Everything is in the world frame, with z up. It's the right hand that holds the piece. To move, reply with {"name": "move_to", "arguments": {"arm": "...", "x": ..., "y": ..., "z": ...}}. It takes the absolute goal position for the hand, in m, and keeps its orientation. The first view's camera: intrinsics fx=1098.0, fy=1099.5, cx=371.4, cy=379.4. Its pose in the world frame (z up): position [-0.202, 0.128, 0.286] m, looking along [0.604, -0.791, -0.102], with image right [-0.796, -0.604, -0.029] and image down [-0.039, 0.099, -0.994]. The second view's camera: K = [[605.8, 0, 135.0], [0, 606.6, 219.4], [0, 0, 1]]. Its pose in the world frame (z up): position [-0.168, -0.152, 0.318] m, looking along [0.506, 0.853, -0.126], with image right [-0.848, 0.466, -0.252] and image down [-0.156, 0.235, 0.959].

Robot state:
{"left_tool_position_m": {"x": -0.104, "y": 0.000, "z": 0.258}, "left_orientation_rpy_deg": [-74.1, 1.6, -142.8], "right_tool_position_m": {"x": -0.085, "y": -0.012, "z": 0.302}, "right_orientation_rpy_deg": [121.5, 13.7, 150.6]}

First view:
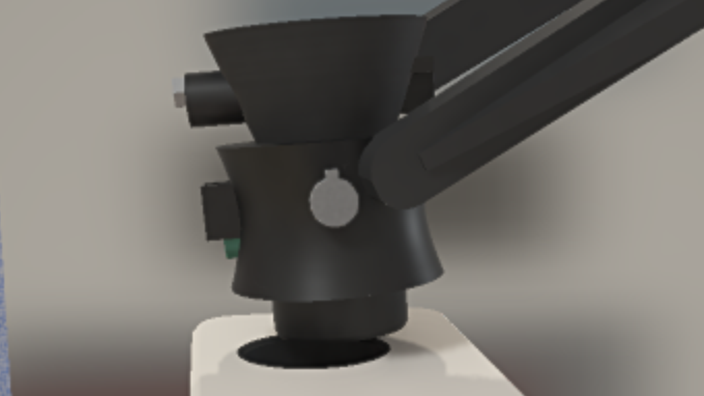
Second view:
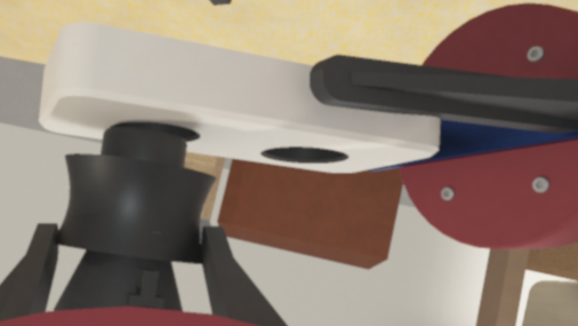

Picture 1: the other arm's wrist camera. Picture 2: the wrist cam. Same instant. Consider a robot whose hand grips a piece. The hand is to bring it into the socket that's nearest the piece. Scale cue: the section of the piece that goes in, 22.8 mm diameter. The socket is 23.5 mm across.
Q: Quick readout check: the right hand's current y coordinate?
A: -0.012
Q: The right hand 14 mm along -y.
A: {"name": "move_to", "arguments": {"arm": "right", "x": -0.085, "y": -0.026, "z": 0.302}}
